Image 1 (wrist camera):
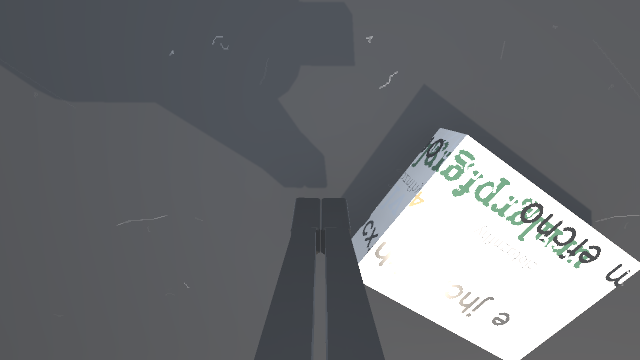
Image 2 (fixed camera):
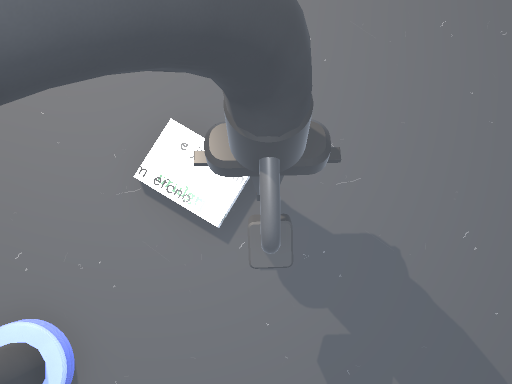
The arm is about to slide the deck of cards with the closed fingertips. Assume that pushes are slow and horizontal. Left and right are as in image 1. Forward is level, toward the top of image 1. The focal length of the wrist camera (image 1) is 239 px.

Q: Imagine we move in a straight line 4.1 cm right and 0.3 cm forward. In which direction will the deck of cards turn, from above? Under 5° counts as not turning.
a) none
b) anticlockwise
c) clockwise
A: c

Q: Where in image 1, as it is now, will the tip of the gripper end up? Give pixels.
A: [426, 203]

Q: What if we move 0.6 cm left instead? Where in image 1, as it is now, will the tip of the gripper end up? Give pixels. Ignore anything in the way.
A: [305, 210]

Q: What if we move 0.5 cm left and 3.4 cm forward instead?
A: [307, 121]
